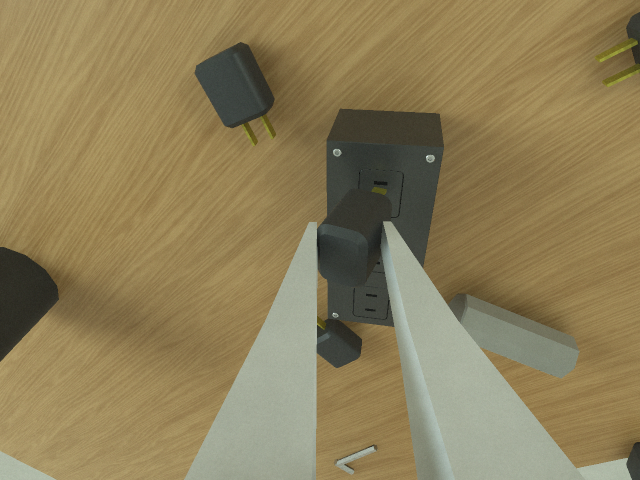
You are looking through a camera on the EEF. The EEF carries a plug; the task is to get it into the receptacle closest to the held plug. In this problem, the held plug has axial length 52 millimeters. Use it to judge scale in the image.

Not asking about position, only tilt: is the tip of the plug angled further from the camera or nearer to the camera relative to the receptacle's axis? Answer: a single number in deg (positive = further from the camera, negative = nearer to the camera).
-1

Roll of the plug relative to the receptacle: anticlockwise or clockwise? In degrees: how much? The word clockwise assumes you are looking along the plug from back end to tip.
0 deg

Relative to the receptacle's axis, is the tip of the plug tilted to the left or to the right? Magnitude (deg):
Right, 15 deg

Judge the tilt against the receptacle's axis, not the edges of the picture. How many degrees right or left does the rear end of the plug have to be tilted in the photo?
15° right.
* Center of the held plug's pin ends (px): (379, 200)
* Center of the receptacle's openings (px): (379, 194)
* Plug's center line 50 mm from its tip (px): (340, 258)
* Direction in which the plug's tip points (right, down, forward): [0.43, -0.55, 0.72]
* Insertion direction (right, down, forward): [0.18, -0.59, 0.79]
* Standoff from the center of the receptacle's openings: 7.5 mm
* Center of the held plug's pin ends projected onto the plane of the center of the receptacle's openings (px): (380, 192)
